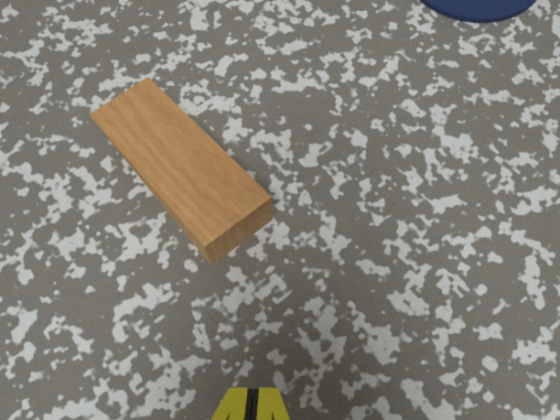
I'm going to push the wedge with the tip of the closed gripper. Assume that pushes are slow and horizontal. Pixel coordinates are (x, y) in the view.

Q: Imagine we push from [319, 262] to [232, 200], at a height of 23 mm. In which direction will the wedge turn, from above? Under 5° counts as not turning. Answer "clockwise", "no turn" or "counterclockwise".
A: no turn
